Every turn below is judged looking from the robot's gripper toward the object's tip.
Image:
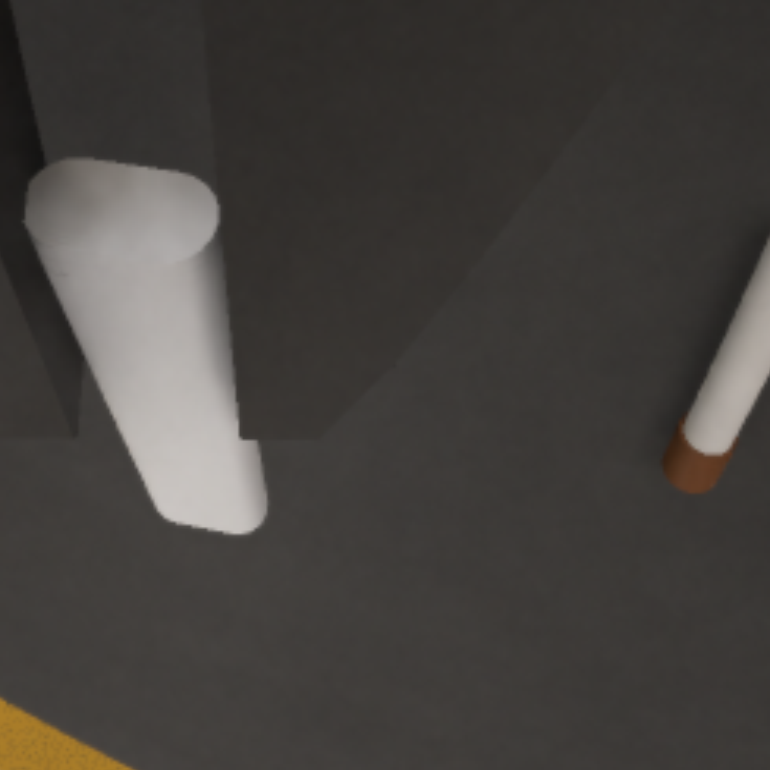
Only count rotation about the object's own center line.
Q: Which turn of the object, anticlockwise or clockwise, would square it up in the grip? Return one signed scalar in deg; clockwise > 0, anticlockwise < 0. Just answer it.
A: -12

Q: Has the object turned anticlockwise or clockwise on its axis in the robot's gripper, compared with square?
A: clockwise
